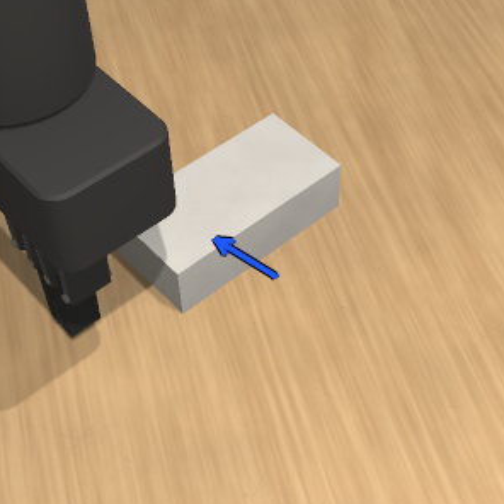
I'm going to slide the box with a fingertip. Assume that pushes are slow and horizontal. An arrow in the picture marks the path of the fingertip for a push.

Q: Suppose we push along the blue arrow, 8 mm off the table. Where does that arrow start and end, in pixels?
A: From [274, 275] to [216, 240]

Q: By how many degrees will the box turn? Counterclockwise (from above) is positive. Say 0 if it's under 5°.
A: -18
